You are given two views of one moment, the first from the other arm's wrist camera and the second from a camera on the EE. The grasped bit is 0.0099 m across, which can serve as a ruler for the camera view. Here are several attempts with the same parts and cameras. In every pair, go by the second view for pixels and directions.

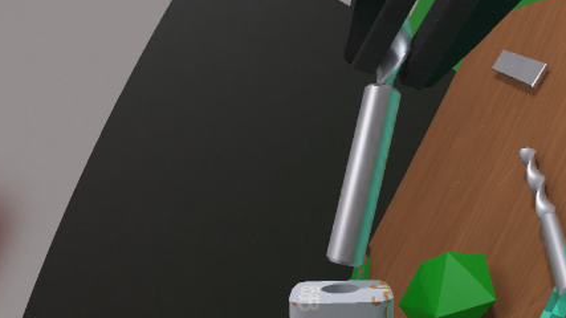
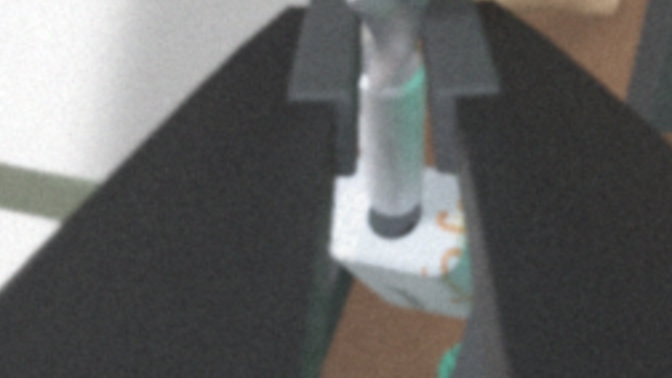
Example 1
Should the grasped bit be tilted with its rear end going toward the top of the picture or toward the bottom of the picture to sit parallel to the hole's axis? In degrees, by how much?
1° down

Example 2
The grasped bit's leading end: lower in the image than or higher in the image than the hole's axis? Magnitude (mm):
2.0 mm higher
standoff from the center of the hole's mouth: 6.3 mm

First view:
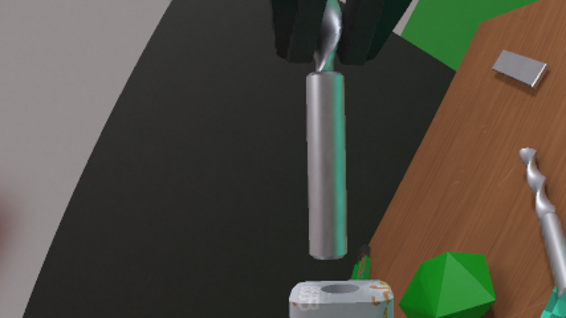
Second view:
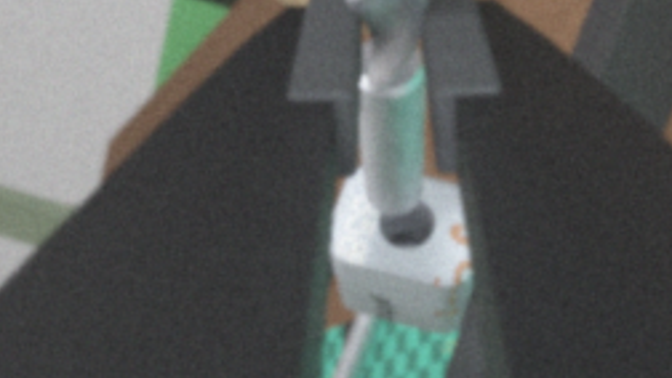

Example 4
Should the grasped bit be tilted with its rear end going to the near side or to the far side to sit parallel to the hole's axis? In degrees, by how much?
0°

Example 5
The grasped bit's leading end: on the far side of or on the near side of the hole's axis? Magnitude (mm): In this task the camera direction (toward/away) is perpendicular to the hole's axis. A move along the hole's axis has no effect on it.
3.2 mm to the far side
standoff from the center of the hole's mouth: 8.2 mm

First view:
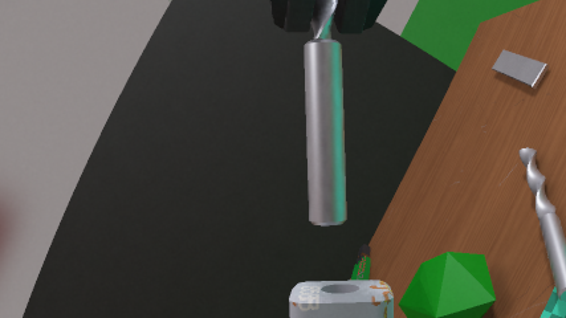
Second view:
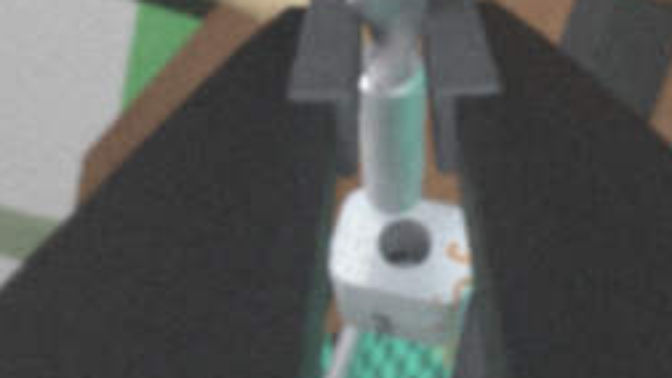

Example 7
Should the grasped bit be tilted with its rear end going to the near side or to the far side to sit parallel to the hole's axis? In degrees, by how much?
0°

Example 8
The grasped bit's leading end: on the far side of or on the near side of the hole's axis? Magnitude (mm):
4.1 mm to the far side
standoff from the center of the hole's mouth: 16.8 mm

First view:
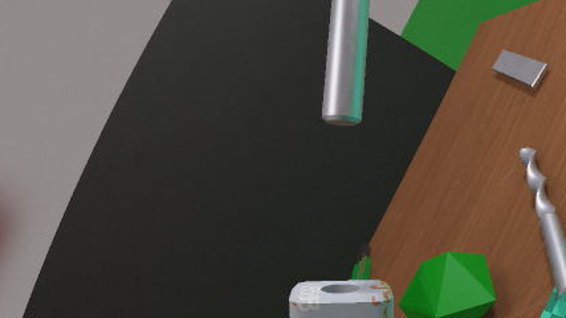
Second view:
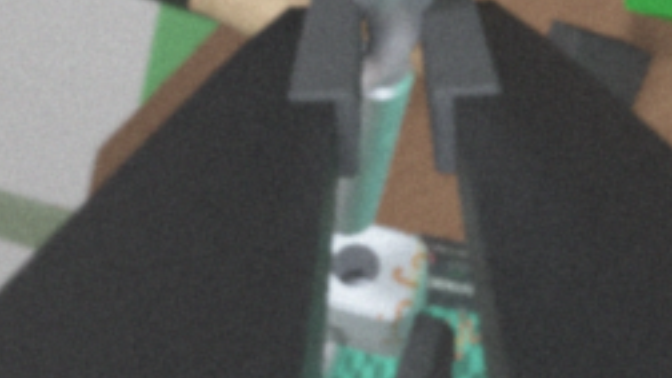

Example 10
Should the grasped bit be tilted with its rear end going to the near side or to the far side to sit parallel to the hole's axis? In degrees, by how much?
4° to the near side

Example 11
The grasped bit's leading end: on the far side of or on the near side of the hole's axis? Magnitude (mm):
4.1 mm to the near side
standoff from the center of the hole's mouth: 42.8 mm

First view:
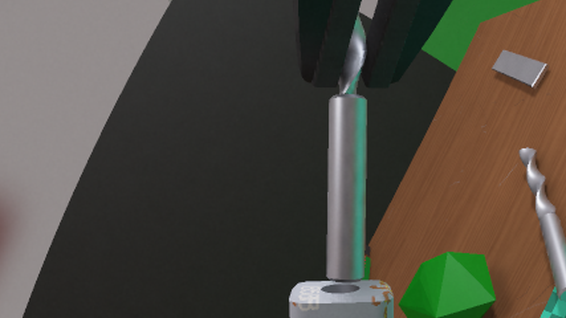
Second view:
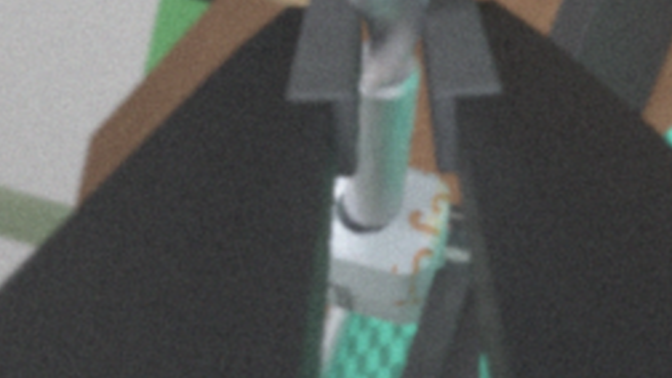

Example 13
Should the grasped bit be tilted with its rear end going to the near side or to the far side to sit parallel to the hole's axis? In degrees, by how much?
2° to the near side

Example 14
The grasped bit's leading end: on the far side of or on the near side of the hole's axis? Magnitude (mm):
0.1 mm to the far side
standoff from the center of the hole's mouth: 2.1 mm
